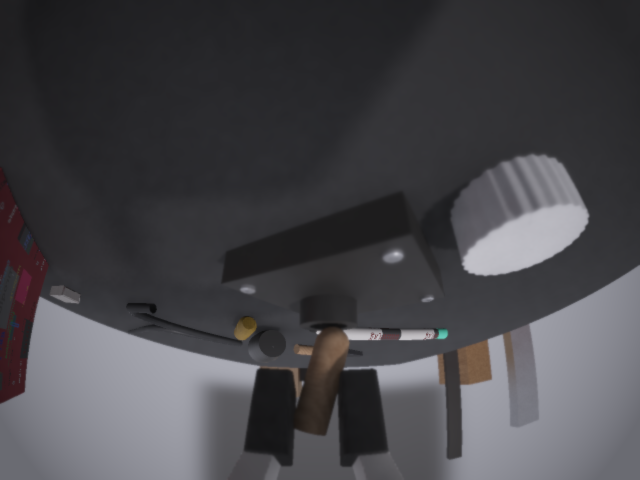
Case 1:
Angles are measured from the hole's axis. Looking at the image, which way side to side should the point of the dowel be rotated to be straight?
Left
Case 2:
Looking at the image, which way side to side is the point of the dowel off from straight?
Right
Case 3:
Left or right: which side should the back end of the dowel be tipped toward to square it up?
Right
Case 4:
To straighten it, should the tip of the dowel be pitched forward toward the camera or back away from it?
The tip should be pitched forward toward the camera.
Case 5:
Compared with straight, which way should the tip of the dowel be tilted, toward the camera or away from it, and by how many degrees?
Toward the camera, 5°
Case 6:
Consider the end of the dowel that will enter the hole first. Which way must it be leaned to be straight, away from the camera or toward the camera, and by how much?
Toward the camera, 5°
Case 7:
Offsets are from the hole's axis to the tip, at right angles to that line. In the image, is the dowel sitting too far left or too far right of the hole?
Right
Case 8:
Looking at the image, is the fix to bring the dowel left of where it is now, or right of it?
The fix is to bring it left.
